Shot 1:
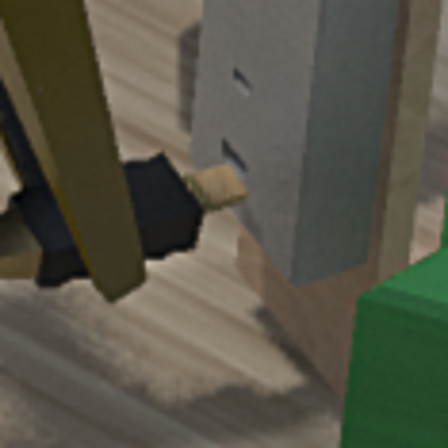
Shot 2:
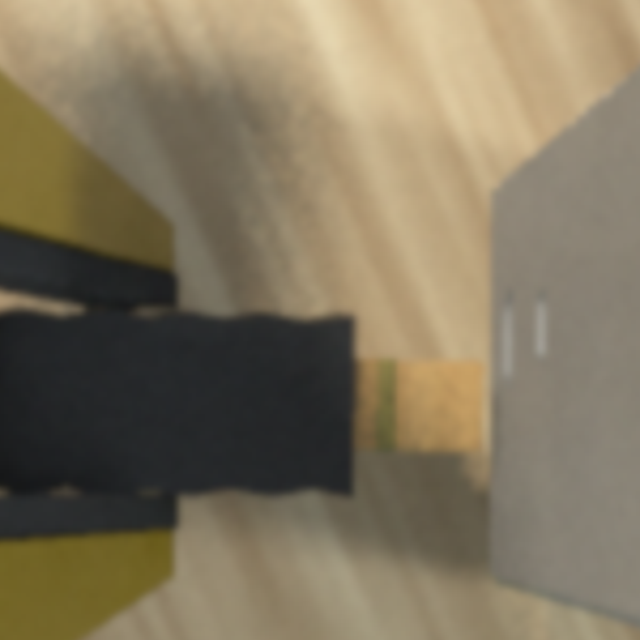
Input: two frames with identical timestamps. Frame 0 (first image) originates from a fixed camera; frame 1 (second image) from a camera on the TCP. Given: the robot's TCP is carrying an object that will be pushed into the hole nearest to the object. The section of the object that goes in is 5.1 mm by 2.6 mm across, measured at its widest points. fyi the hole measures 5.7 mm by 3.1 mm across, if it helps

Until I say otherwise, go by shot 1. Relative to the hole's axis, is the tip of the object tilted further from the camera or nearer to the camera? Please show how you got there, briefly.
If it were straight, the object would be seen about 65° from end-on
It's seen about 62° from end-on
Its back end leans 65 - 62 = 3° nearer to the camera, so its tip points further from the camera
=> further
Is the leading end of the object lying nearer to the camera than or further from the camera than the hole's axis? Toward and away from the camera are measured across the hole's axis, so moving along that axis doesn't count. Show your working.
Shot 1: tip at [236, 185], hole at [233, 161]
Shot 2: tip at [477, 405], hole at [508, 339]
Let g be the gap along the axis, d the offset away from shot 1's camera, and s the offset downward in shot 1
s ≈ 2.8 mm
In shot 1 it looks 0.5 mm out along the axis: 0.91 g + 0.42 d = 0.5
In shot 2 it looks 3.7 mm across the axis (down is positive): -0.64 d + 0.77 s = 3.7
Solving: g = 1.7 mm, d = -2.4 mm
=> nearer
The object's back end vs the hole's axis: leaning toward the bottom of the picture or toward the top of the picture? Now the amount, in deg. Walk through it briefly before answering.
Tip at [236, 185]
20 mm back along its center line: [83, 226]
If it were straight, that would be at [82, 237]
The difference has a component of 10.0 px toward the top of the picture
At about 8.96 px/mm, that's 10.0 / 8.96 = 1.1 mm
Its back end leans asin(1.1 / 20) = 3° that way, so its tip points toward the bottom of the picture
=> 3° up
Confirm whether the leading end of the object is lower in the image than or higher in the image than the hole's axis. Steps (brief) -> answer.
Tip at [236, 185], hole at [233, 161]
Gap along the axis ≈ 1.7 mm
Pushed straight in, it lands at [249, 181]
Its miss has a component of 24.3 px toward the bottom of the picture
Scale that way ≈ 8.82 px/mm
Offset = 24.3 / 8.82 = 2.8 mm
=> lower
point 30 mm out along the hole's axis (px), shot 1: [1, 237]
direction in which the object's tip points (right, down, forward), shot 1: [0.89, -0.21, 0.41]
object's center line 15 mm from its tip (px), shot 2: [212, 401]
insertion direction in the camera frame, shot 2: [0.99, 0.00, 0.16]
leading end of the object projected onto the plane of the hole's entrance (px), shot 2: [507, 405]
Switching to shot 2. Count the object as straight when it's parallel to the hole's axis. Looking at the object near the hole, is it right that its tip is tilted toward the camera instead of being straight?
No
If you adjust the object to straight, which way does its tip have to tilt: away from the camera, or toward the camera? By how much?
Toward the camera, 4 degrees
